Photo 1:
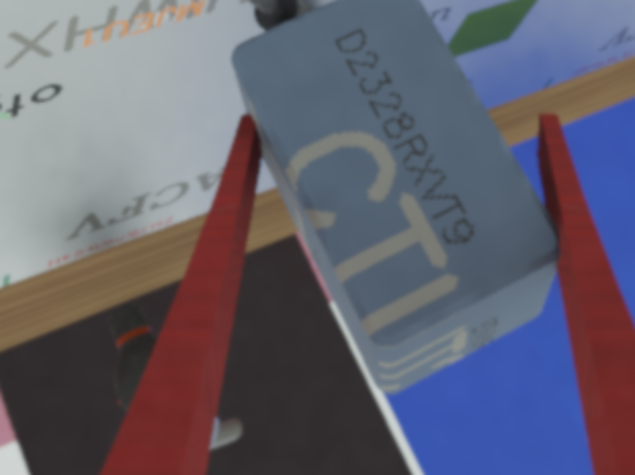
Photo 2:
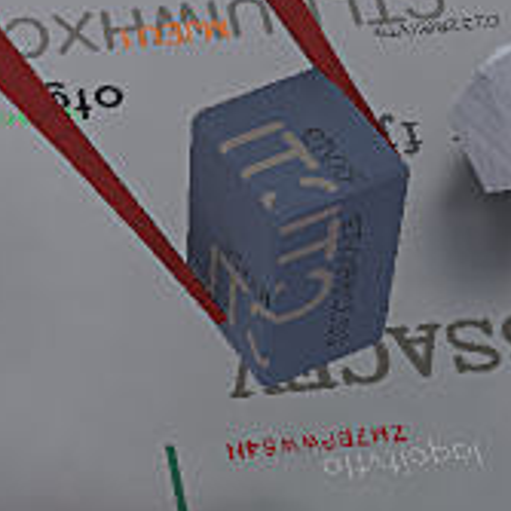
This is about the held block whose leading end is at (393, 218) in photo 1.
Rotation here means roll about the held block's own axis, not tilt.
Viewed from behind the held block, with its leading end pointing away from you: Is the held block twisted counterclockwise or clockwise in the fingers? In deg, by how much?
28 degrees counterclockwise
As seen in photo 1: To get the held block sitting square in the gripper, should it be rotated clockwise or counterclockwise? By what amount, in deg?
28 degrees clockwise
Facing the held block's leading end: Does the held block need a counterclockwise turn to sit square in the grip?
Yes
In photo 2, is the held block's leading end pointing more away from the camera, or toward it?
Toward
